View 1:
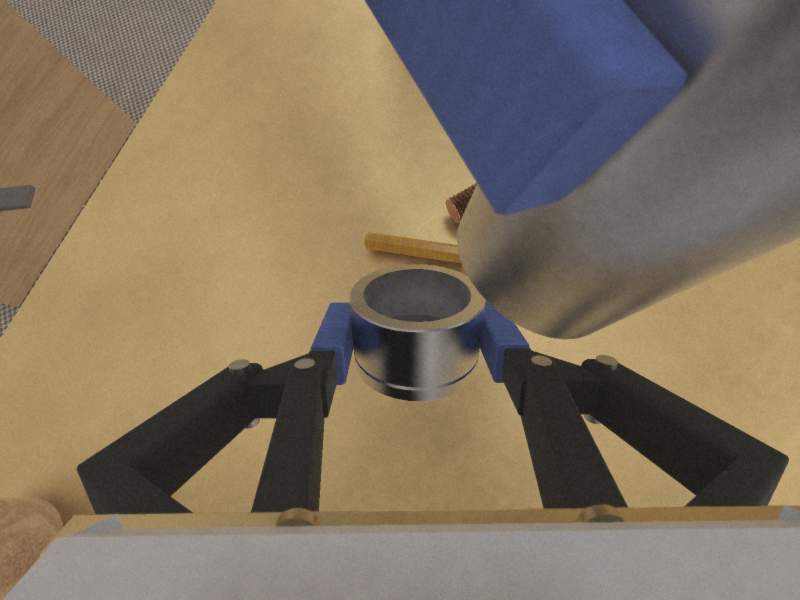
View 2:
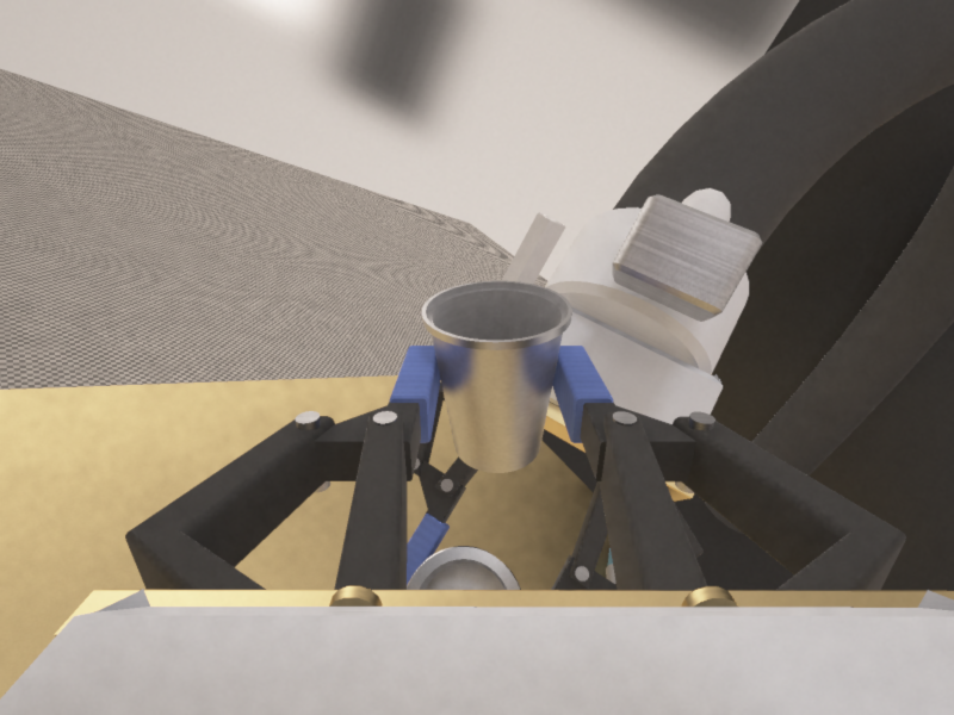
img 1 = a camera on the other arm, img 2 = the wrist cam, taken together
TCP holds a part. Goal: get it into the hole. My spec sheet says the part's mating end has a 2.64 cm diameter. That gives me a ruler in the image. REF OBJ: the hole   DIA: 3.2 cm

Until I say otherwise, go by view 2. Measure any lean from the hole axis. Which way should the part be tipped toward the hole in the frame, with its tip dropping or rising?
rising
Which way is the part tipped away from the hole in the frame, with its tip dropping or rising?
dropping
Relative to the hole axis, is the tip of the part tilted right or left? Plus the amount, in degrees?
right, 1 degree
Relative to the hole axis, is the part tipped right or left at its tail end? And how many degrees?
left, 1 degree
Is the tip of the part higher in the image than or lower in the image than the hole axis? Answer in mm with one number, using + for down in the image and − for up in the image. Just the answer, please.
-46.9
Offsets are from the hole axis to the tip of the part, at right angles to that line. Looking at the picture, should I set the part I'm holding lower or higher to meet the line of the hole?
lower
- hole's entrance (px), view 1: (417, 292)
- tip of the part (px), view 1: (535, 261)
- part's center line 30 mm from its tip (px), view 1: (729, 63)
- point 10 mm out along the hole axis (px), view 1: (417, 261)
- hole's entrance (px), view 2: (462, 613)
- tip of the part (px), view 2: (497, 442)
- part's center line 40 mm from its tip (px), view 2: (496, 325)
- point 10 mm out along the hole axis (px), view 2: (461, 614)
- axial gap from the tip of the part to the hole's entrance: 30.5 mm
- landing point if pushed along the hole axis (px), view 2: (494, 467)
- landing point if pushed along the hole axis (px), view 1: (508, 405)
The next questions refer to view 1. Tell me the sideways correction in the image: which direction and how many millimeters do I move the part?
Left, 23.3 mm
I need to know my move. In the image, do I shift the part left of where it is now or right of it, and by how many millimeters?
Left of it, 23.3 mm
